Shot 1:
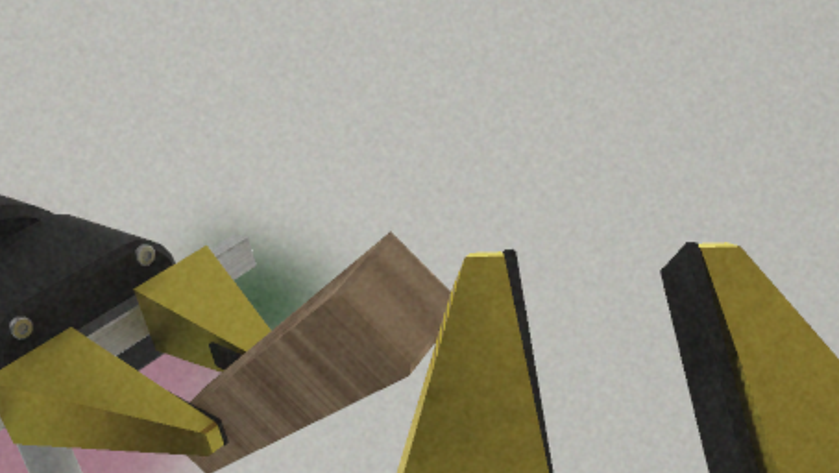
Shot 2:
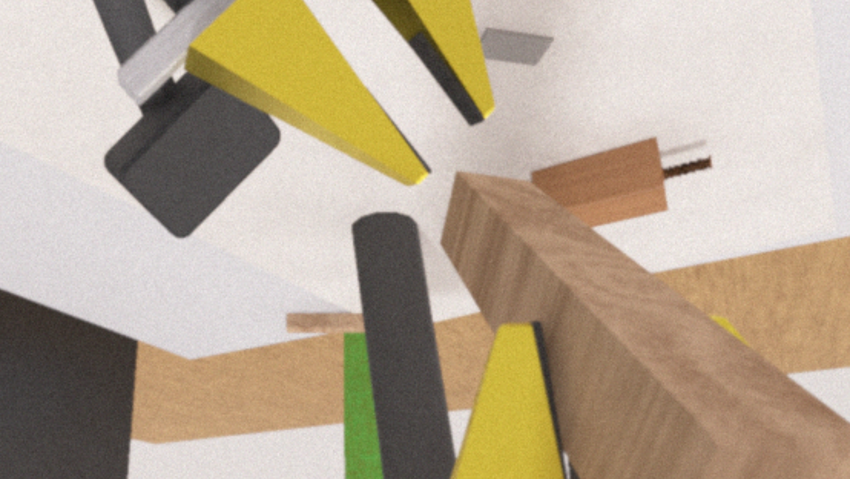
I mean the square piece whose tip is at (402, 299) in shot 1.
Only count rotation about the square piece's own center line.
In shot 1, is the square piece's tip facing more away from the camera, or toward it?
toward
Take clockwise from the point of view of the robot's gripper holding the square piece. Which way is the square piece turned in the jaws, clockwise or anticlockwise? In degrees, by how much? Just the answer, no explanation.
11° clockwise
